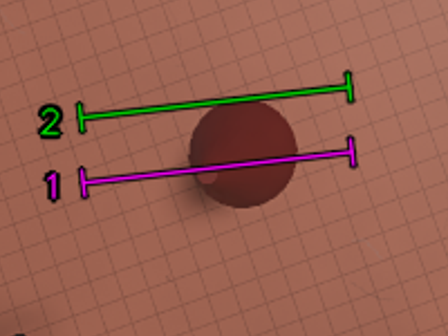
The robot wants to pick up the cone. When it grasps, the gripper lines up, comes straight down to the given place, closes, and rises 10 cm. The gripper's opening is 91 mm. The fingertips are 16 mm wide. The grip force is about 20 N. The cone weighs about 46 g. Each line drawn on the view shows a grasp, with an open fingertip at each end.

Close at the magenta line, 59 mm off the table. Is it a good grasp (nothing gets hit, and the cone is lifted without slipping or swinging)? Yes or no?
Yes
